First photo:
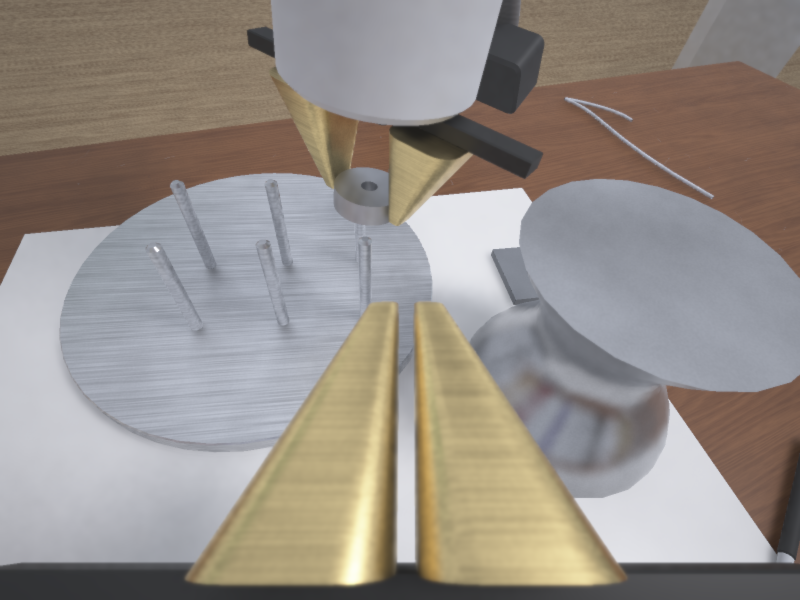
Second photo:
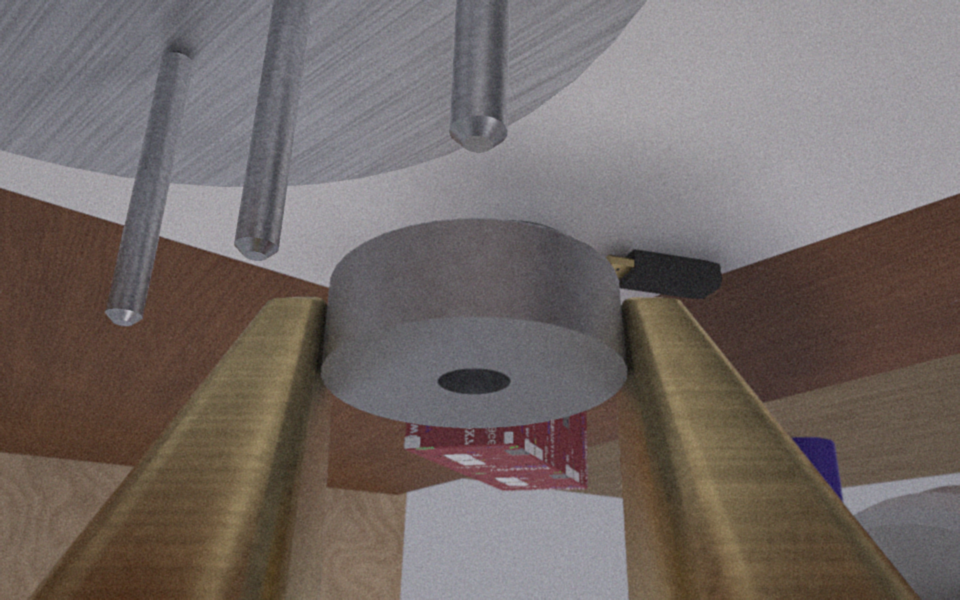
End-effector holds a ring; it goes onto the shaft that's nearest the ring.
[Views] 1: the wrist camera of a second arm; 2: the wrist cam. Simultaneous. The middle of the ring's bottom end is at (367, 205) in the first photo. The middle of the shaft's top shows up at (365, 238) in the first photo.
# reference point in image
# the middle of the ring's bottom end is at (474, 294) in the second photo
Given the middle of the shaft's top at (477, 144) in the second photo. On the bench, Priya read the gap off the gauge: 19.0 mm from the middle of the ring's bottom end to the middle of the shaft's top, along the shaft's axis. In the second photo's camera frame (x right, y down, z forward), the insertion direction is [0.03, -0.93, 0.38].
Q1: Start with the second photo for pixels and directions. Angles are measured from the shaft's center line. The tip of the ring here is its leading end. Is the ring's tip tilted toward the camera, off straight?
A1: No.

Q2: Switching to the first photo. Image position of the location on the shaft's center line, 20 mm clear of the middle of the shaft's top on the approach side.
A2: (365, 204)

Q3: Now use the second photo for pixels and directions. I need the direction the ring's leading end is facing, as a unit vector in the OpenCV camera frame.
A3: [0.00, -0.89, 0.45]

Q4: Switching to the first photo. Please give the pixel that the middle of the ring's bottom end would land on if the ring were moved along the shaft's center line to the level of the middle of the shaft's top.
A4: (367, 237)

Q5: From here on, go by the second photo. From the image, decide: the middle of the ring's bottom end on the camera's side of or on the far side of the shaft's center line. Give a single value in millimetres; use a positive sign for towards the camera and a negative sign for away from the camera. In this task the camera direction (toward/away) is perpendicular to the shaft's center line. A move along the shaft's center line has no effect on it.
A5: 1

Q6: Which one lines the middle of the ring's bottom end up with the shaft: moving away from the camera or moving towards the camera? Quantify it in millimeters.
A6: 1 mm away

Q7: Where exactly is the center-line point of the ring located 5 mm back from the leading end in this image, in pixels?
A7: (474, 338)

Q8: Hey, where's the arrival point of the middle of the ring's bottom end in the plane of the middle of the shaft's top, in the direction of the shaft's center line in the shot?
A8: (479, 137)

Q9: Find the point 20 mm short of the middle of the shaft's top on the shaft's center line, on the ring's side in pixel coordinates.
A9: (472, 308)

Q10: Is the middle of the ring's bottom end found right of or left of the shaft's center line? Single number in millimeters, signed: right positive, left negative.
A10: 0

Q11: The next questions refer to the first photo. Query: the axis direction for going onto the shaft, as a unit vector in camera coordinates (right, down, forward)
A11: [-0.08, 0.63, 0.77]

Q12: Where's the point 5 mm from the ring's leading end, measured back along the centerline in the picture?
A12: (368, 195)

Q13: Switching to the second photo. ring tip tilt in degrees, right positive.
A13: -2

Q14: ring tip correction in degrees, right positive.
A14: 2
